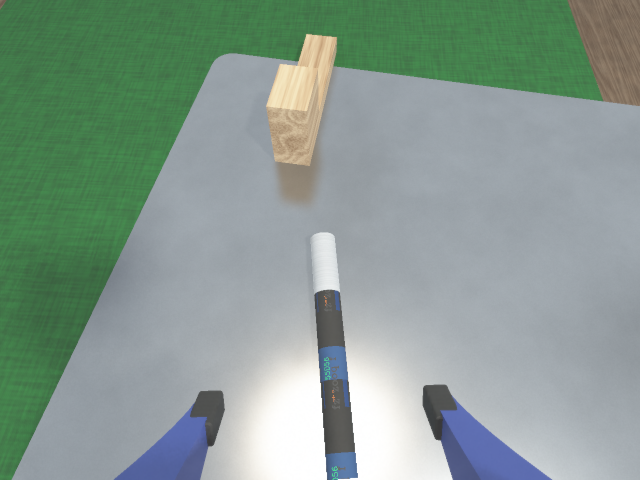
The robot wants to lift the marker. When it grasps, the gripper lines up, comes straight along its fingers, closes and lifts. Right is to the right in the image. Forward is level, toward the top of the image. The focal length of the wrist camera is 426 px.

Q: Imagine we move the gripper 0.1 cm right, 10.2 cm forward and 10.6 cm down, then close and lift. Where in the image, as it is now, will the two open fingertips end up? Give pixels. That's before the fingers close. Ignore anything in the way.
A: (276, 258) and (372, 256)

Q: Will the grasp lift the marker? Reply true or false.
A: true

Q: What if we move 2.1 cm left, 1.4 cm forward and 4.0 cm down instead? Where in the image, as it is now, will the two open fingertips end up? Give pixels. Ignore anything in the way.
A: (196, 378) and (346, 374)

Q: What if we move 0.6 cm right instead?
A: (243, 400) and (441, 395)

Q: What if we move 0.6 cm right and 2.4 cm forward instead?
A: (249, 324) and (431, 320)

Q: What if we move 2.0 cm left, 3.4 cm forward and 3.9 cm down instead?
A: (204, 331) and (348, 328)

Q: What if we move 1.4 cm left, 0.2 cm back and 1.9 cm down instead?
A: (195, 413) and (372, 409)

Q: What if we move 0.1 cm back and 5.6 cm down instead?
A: (251, 423) and (396, 419)

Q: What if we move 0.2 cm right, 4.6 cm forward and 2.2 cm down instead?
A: (251, 288) and (402, 284)
